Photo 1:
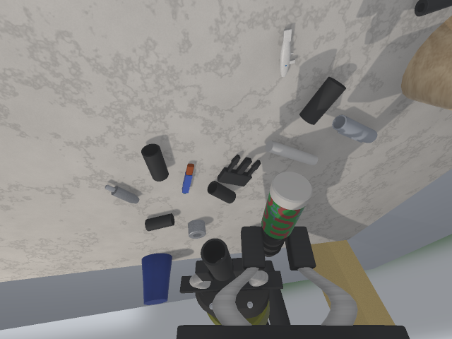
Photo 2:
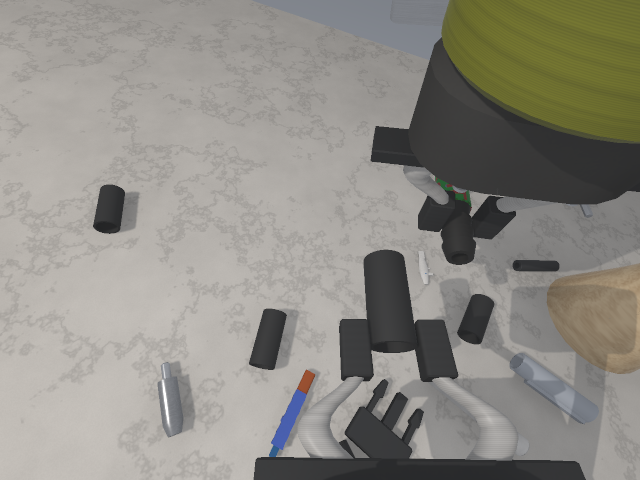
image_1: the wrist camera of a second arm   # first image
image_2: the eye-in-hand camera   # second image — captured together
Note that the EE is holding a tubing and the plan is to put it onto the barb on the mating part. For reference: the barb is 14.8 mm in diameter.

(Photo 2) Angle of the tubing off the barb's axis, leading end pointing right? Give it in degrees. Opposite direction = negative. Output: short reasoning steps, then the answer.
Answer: Leading end at (383, 260)
30 mm back along its center line: (390, 324)
If it were straight, that would be at (379, 322)
The difference has a component of 10.1 px right
At about 2.55 px/mm, that's 10.1 / 2.55 = 4.0 mm
Its tail end leans asin(4.0 / 30) = 8° that way, so its leading end points left
So: -8

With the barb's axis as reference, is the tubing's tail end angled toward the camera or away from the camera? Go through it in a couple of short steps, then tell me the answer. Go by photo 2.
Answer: If it were straight, the tubing would be seen about 56° from end-on
It's seen about 60° from end-on
Its tail end leans 60 - 56 = 4° away from the camera, so its leading end points toward the camera
So: away

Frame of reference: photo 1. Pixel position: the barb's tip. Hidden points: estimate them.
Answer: (267, 247)

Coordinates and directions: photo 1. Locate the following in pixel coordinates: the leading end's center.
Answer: (214, 251)

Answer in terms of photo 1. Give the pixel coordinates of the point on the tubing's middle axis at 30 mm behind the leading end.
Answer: (220, 265)

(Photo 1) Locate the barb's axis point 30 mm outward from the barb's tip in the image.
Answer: (260, 264)

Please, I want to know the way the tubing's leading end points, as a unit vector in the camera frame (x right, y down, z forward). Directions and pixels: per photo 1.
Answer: [-0.15, -0.64, -0.75]

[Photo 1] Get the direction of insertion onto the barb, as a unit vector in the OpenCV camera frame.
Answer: [0.00, -0.68, -0.74]

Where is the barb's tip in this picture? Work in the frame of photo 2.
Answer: (459, 258)

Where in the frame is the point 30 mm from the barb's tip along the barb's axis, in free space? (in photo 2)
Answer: (467, 320)

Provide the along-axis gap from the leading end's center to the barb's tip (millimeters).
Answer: 7.1 mm

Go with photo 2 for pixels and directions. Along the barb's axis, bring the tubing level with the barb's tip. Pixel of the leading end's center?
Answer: (384, 247)

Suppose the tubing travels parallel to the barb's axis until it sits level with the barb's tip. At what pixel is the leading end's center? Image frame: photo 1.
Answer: (213, 247)

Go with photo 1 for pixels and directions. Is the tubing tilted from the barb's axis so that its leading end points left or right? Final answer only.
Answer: left

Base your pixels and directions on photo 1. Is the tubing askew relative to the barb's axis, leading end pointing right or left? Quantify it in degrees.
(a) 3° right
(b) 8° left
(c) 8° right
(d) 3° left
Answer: b
